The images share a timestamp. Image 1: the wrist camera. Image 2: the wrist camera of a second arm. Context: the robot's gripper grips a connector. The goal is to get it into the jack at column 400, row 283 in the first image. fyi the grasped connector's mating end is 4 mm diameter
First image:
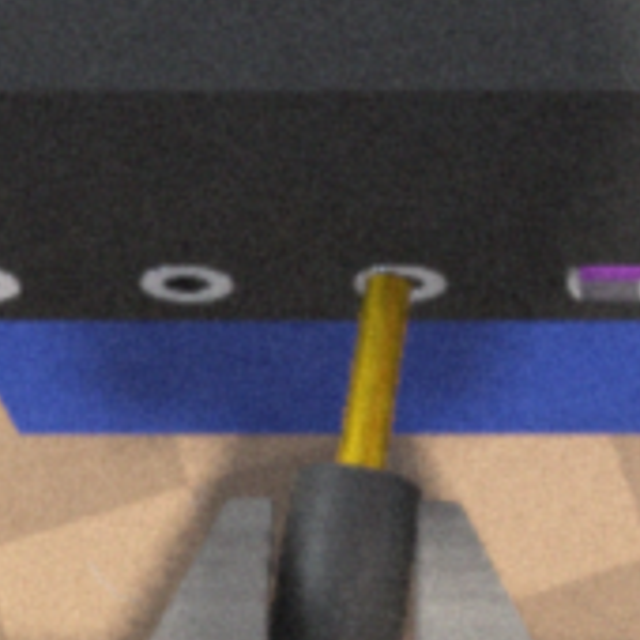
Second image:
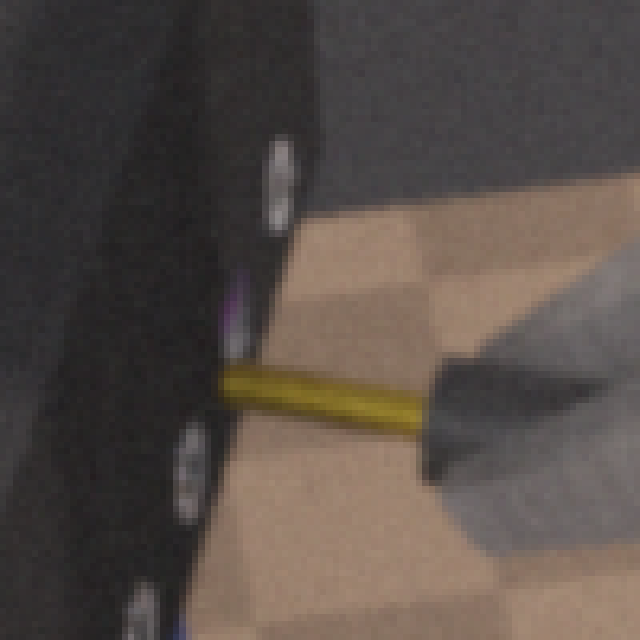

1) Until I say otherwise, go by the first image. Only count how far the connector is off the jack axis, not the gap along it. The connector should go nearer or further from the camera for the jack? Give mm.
Further, 10.9 mm.
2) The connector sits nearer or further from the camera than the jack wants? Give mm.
Nearer, 10.9 mm.
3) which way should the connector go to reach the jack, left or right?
right
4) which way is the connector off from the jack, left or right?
left
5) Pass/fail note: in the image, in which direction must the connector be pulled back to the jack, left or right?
Right
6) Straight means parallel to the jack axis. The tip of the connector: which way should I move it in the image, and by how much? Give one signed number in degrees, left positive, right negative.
8°
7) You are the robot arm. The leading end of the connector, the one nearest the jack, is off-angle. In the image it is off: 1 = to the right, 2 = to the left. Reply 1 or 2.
1
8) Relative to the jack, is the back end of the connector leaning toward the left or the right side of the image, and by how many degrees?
Toward the left side, 8 degrees
